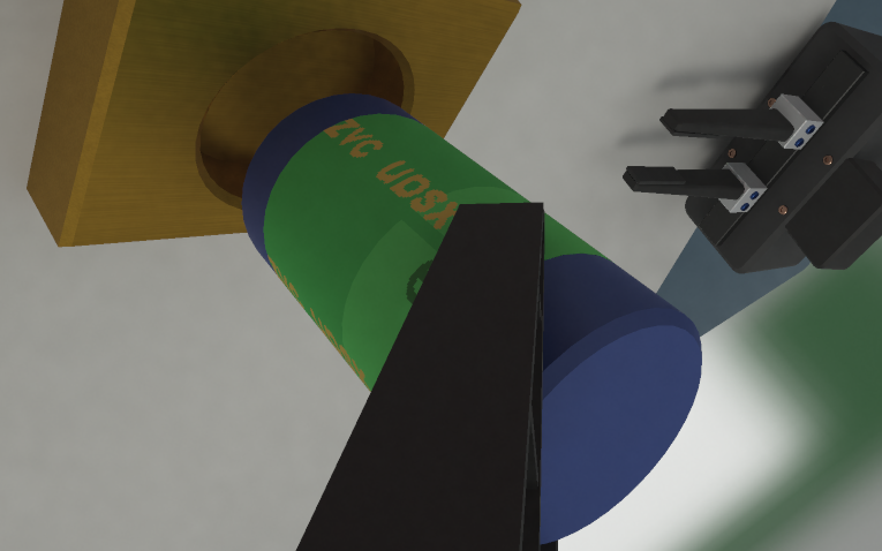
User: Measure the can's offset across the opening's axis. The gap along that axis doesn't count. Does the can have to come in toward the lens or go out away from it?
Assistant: in
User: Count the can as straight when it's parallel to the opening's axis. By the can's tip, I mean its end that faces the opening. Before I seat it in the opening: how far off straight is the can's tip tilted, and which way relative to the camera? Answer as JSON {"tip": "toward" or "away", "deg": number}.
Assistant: {"tip": "away", "deg": 21}
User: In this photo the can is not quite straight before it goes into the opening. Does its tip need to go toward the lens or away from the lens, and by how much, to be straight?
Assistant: Toward the lens, 21°
